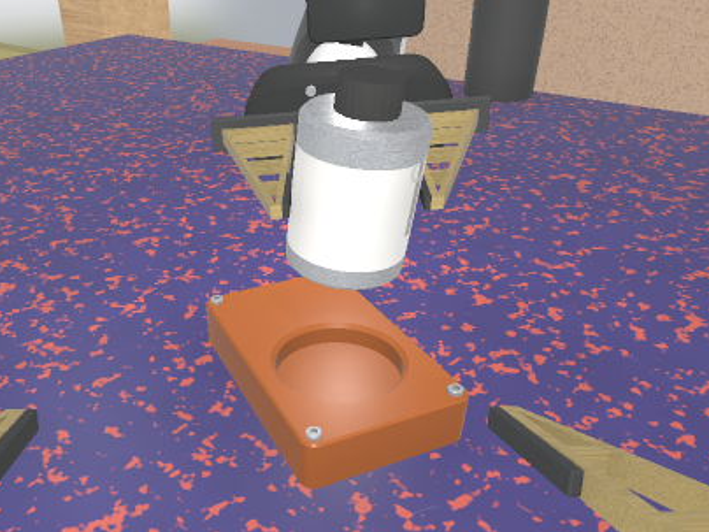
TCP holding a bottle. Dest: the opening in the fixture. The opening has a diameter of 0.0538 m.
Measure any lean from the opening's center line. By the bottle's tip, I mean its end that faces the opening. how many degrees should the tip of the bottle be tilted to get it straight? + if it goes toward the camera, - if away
+2.0°
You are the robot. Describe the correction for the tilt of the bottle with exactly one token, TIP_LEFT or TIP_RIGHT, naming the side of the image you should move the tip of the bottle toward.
TIP_RIGHT
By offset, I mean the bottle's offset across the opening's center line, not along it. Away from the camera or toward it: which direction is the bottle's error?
Away from the camera.
